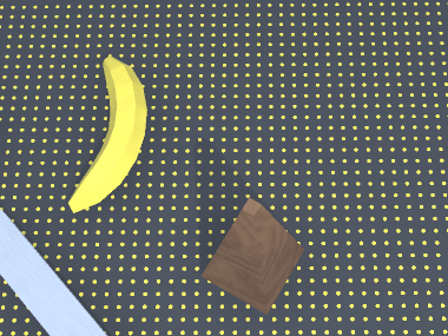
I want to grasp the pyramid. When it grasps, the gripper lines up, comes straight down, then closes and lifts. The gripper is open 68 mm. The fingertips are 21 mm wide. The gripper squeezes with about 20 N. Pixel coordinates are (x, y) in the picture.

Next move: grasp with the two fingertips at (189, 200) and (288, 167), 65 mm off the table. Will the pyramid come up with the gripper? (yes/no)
no
